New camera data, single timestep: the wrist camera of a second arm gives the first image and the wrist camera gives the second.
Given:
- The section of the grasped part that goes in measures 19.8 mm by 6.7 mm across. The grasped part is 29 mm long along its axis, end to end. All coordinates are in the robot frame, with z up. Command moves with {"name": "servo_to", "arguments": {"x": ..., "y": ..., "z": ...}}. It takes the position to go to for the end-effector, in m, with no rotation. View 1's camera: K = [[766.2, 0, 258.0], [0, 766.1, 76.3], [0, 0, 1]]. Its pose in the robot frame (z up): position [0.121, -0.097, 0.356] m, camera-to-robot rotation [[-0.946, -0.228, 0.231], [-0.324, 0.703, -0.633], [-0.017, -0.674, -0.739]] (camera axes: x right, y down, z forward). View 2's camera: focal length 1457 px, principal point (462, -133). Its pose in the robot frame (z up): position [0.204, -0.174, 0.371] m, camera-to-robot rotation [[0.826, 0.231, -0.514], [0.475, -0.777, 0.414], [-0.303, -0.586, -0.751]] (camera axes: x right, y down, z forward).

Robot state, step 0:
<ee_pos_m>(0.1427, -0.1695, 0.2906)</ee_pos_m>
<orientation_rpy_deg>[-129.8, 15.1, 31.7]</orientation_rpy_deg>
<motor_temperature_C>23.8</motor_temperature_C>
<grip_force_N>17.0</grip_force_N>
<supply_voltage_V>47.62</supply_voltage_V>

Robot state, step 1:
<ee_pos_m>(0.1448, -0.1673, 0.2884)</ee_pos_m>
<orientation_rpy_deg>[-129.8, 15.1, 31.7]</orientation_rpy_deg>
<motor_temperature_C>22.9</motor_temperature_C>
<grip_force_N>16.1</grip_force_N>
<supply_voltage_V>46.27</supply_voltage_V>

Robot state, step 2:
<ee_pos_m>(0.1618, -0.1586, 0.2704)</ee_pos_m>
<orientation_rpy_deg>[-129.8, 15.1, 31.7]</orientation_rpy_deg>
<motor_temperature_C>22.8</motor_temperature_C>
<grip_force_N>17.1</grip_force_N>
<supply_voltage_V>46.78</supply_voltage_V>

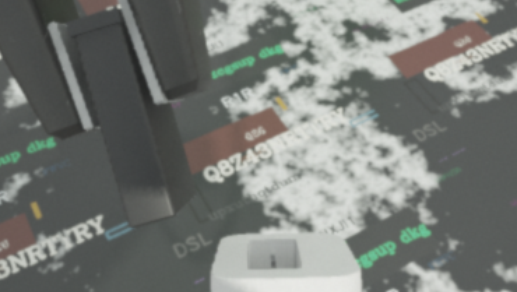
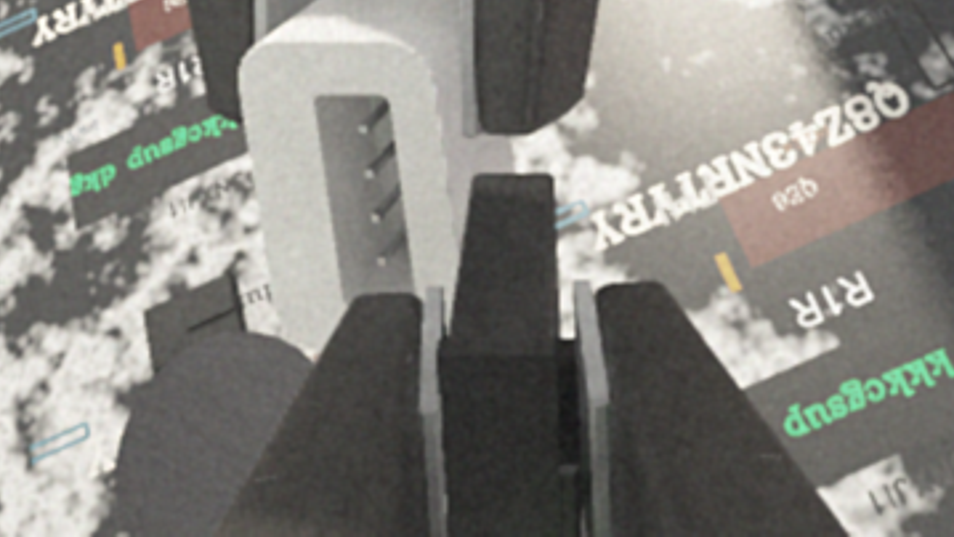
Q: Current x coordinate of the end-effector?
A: 0.1618
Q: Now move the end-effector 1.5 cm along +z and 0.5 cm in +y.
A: {"name": "servo_to", "arguments": {"x": 0.1618, "y": -0.1536, "z": 0.2854}}
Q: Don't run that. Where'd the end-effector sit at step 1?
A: (0.1448, -0.1673, 0.2884)
